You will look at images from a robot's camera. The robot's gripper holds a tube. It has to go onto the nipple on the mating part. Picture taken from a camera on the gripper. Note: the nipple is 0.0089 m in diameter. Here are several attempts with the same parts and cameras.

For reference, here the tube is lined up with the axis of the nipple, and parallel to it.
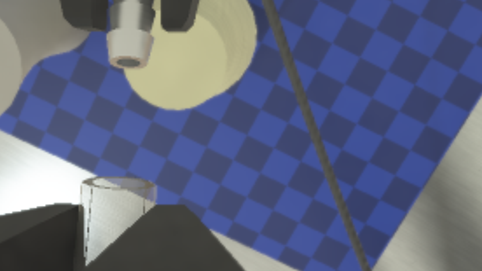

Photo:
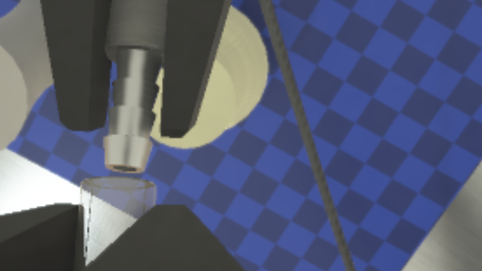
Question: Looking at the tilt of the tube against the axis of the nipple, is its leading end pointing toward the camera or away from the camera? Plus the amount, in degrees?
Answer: Away, 1°
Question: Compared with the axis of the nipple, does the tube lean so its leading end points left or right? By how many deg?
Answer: Left, 3°
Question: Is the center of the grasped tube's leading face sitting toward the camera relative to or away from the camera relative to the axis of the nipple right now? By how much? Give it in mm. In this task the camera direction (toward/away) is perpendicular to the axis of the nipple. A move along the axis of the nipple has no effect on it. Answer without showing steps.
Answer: Toward, 2.4 mm
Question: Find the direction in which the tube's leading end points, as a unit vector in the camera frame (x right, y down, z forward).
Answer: [0.01, -0.93, 0.36]

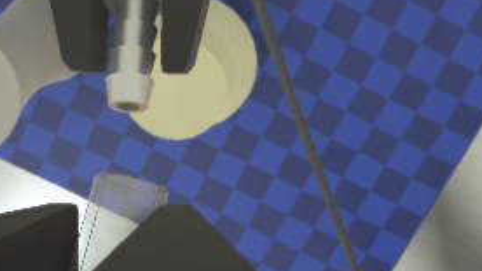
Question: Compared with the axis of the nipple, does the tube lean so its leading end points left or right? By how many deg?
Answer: Right, 11°
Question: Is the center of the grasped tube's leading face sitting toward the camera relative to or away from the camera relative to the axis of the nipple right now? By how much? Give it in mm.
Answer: Toward, 0.3 mm
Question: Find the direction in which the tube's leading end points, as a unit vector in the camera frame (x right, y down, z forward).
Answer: [0.20, -0.90, 0.39]

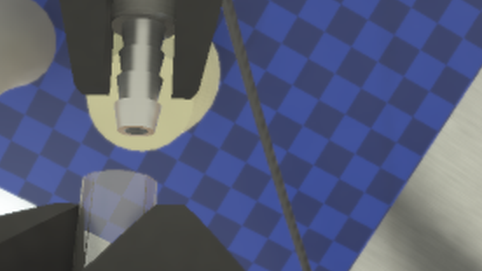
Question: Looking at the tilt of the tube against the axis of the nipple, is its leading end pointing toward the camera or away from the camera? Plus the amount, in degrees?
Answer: Away, 5°
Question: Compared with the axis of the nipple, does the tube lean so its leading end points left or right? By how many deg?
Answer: Right, 1°
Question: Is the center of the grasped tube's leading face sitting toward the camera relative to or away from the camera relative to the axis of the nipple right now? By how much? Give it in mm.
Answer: Toward, 2.9 mm
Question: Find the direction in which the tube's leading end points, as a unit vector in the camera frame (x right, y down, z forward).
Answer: [0.01, -0.88, 0.47]

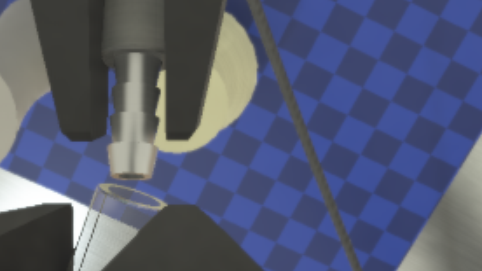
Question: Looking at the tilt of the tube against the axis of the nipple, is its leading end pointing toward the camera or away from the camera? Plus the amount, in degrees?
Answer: Toward, 21°
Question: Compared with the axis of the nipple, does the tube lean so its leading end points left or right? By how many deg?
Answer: Right, 16°
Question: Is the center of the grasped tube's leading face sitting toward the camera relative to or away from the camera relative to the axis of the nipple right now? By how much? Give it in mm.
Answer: Toward, 1.7 mm
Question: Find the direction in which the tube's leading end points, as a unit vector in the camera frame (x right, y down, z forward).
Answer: [0.33, -0.94, 0.05]

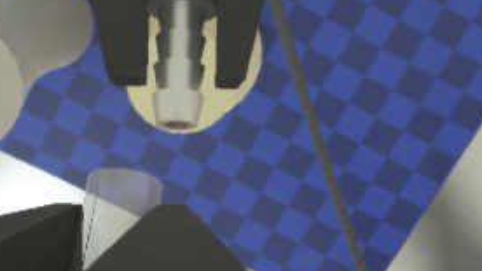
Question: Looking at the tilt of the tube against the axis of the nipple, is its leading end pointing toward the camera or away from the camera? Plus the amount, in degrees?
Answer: Away, 9°
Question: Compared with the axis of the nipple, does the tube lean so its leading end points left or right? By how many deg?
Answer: Right, 5°
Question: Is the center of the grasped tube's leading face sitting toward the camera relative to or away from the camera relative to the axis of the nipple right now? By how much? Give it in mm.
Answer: Away, 10.6 mm
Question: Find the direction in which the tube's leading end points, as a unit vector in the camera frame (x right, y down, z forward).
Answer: [0.08, -0.86, 0.51]
